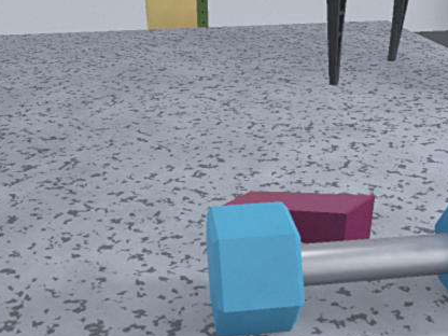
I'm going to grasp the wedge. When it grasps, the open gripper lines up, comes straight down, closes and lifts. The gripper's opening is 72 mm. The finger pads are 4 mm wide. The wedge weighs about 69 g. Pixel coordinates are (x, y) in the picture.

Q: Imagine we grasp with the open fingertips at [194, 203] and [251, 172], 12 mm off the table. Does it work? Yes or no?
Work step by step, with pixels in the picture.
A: Way in: clear.
Between the pads: nothing. They close 38 mm to the side of it.
Answer: No
